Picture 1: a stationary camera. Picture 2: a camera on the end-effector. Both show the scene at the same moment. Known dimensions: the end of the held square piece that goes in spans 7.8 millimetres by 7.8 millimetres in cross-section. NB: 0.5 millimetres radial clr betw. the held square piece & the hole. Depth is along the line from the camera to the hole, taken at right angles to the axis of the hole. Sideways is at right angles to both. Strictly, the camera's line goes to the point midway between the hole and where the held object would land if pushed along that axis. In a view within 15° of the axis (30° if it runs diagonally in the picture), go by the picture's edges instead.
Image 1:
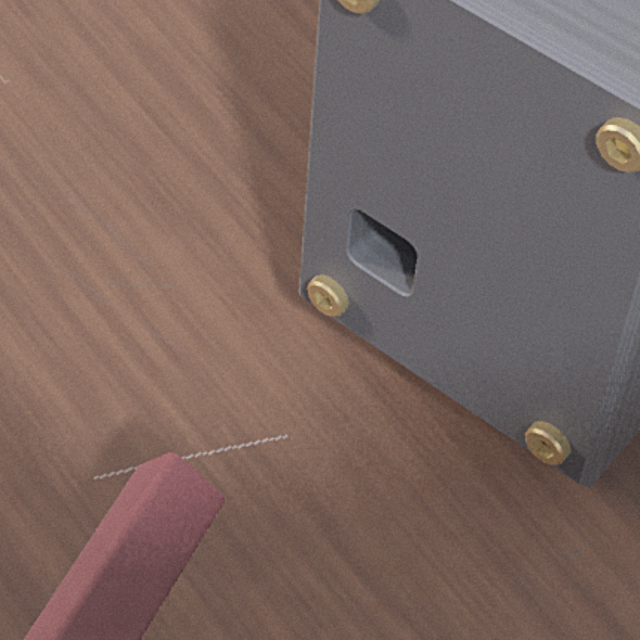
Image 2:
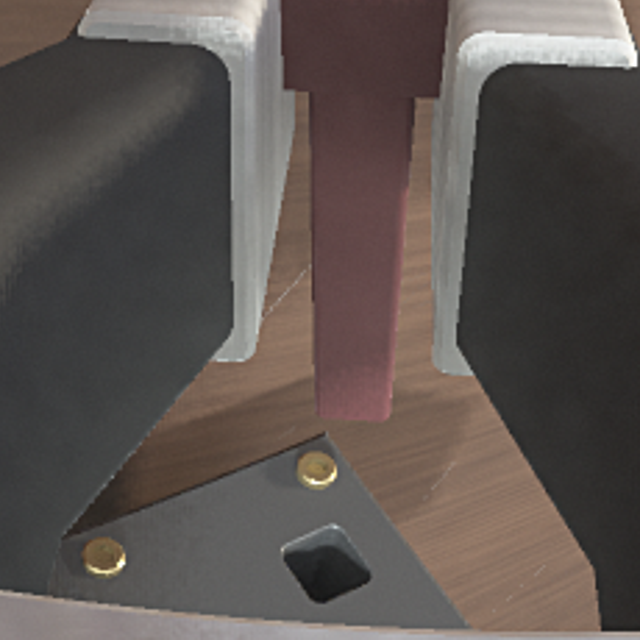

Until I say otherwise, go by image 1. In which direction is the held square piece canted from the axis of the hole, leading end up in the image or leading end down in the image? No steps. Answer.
Up
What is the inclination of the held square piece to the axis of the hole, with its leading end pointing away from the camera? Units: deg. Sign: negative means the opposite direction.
6
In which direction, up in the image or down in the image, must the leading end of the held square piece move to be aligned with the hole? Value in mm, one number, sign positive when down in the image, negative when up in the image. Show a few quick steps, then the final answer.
Leading end at (180, 484), hole at (381, 253)
Gap along the axis ≈ 34.4 mm
Pushed straight in, it lands at (387, 282)
Its miss has a component of 25.7 px down in the image
Scale that way ≈ 9.09 px/mm
Offset = 25.7 / 9.09 = 2.8 mm
So: -2.8
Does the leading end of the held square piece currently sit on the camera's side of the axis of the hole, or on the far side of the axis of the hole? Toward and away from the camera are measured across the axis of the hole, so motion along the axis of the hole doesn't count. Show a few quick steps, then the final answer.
Image 1: leading end at (180, 484), hole at (381, 253)
Image 2: leading end at (354, 387), hole at (326, 563)
Let g be the gap along the axis, d the offset away from image 1's camera, and s the offset downward in image 1
s ≈ 2.8 mm
In image 1 it looks 30.8 mm out along the axis: 0.85 g + 0.53 d = 30.8
In image 2 it looks -4.1 mm across the axis (right is positive): -0.47 d - 0.88 s = -4.1
Solving: g = 34.1 mm, d = 3.5 mm
So: Far side
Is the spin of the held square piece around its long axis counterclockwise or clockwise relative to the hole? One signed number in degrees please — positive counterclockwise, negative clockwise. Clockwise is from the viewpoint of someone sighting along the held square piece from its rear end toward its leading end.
-36
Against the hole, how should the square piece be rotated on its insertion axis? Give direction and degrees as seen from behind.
Anticlockwise 36°
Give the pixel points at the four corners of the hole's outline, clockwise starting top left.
(351, 206), (417, 248), (409, 299), (346, 257)
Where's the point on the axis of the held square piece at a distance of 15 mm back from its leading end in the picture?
(106, 600)
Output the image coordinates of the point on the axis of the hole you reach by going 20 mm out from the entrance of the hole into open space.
(263, 365)
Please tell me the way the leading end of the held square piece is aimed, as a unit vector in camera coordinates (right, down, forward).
[0.43, -0.65, 0.62]
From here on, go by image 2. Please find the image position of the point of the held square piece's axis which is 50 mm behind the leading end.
(364, 68)
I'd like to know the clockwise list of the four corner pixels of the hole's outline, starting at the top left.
(277, 549), (337, 522), (375, 576), (316, 606)
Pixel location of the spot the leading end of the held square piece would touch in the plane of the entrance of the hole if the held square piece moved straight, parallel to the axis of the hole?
(300, 541)
